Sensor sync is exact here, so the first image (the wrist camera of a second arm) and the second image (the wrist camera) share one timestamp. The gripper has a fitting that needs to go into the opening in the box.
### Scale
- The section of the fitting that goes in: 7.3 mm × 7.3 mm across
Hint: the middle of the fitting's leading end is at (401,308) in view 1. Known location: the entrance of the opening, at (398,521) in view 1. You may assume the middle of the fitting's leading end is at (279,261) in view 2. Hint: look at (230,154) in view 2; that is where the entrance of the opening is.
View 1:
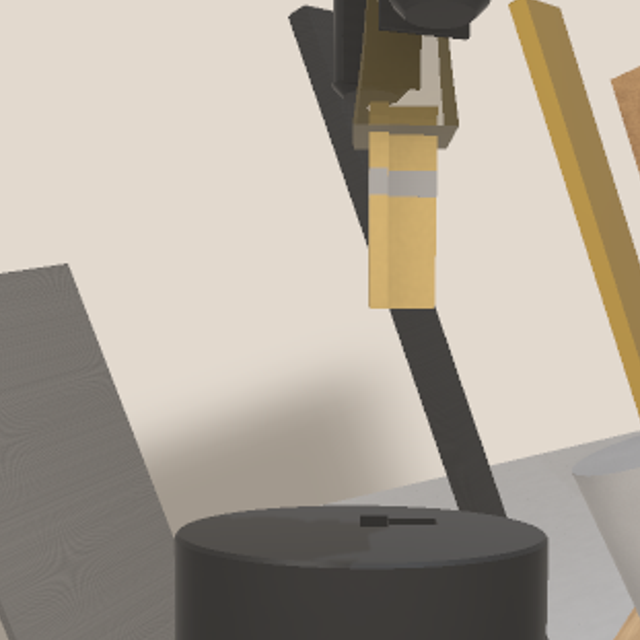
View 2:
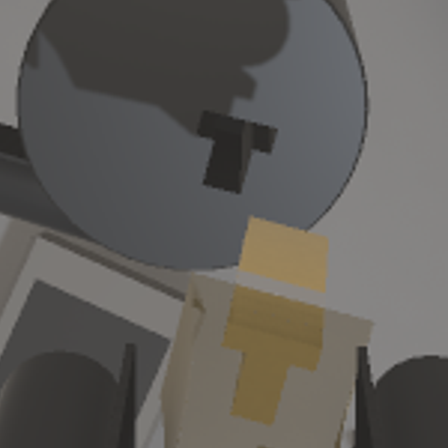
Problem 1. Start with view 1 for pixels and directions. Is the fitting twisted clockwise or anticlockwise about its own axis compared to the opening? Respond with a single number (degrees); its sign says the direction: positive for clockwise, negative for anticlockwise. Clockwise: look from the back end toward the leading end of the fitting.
-1

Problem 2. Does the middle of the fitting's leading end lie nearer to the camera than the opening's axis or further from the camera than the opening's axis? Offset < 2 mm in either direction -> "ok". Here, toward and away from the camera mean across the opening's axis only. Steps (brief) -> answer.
View 1: leading end at (401,308), opening at (398,521)
View 2: leading end at (279,261), opening at (230,154)
Let g be the gap along the axis, d the offset away from view 1's camera, and s the offset to the right in view 1
s ≈ 0.0 mm
In view 1 it looks 23.7 mm out along the axis: 0.99 g + 0.15 d = 23.7
In view 2 it looks 4.8 mm across the axis (right is positive): 0.97 d - 0.24 s = 4.8
Solving: g = 23.2 mm, d = 4.9 mm
So: Further

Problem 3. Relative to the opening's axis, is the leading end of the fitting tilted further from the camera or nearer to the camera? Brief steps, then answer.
If it were straight, the fitting would be seen about 95° from end-on
It's seen about 90° from end-on
Its back end leans 95 - 90 = 5° nearer to the camera, so its leading end points further from the camera
So: Further
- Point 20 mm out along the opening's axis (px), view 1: (400,335)
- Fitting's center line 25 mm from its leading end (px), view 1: (403,74)
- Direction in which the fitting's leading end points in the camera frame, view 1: [-0.01, 0.99, 0.15]
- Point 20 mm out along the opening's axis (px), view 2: (227,232)
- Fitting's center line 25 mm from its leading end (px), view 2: (259,402)
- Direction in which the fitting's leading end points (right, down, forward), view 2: [0.09, -0.20, 0.98]
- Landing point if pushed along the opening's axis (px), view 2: (275,166)
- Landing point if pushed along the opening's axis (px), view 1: (398,515)

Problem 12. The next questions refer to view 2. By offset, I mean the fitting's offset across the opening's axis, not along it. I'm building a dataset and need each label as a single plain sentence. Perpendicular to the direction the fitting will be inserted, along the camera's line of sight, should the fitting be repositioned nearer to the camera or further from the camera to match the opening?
It should be repositioned nearer to the camera.

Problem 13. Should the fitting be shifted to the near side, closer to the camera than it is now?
Yes
